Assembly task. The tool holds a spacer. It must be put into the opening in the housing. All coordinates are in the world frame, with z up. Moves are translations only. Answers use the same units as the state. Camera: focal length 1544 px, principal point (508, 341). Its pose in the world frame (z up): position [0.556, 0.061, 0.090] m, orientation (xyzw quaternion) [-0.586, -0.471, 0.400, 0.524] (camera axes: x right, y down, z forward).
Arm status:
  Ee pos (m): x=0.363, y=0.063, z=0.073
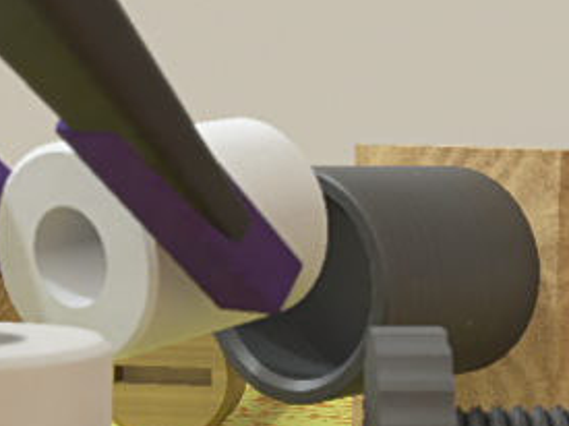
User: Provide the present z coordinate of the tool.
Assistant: 0.073
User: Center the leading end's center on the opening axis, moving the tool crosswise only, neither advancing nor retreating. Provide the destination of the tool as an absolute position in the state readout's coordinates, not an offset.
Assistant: x=0.363, y=0.063, z=0.063
